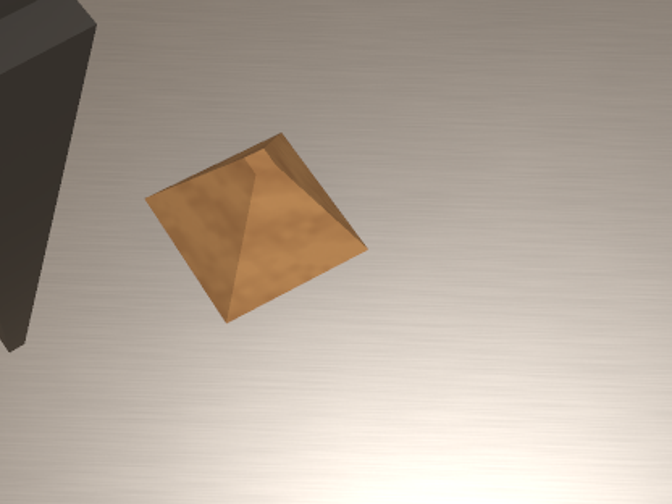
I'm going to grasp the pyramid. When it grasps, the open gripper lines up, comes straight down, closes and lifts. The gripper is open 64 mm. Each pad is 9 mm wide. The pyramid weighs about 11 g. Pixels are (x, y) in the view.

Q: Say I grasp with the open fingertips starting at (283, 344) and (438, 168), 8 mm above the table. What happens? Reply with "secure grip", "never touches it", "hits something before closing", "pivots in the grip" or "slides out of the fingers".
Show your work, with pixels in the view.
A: Way in: clear.
Between the pads: nothing. They close 4 mm to the side of it.
Answer: never touches it
